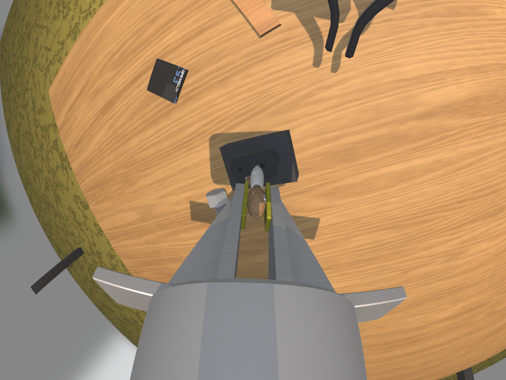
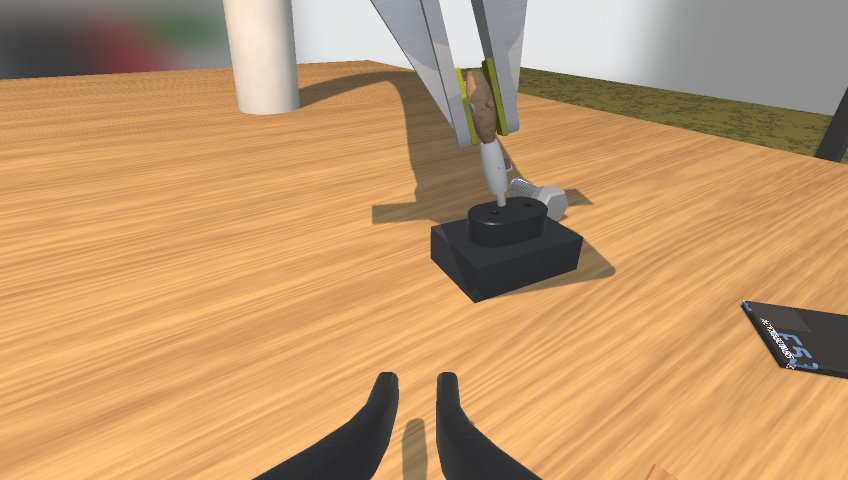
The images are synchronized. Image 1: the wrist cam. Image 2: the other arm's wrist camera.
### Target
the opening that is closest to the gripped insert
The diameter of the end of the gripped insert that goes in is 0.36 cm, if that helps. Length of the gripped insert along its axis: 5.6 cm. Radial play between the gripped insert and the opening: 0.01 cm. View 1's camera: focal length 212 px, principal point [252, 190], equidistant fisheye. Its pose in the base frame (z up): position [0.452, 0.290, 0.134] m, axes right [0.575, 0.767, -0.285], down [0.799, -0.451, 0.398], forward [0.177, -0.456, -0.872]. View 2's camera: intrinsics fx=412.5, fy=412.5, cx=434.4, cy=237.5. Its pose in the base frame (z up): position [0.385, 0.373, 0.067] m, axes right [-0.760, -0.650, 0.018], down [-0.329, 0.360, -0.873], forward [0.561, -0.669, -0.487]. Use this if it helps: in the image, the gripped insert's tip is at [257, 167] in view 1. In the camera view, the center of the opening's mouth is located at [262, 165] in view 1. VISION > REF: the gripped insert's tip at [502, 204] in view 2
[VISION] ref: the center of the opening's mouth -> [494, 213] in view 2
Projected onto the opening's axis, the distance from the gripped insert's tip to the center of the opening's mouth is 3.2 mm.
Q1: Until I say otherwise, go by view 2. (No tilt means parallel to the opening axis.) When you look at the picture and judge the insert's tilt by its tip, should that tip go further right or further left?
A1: The tip should go further left.
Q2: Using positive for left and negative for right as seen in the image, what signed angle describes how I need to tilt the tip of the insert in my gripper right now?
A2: 17°
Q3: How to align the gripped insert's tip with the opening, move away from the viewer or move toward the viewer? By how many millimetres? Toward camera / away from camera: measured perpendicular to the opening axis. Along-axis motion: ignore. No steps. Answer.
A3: Toward, 2.2 mm
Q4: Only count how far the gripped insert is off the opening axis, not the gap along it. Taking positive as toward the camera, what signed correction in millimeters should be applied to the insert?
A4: +2.2 mm
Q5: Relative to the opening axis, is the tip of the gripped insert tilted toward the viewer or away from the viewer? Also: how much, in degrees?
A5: Toward, 1°
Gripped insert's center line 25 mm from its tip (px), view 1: [256, 185]
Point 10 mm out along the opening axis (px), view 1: [259, 169]
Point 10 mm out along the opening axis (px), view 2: [497, 191]
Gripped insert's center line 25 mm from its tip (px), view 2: [490, 148]
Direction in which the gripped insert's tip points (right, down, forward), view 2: [0.26, 0.87, 0.41]
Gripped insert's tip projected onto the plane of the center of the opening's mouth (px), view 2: [501, 211]
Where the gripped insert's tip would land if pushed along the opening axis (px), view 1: [258, 166]
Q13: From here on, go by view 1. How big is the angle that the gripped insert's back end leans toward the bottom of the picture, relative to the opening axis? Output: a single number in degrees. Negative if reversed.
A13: 7
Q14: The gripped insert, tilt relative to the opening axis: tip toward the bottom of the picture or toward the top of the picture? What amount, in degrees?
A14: Up, 7°
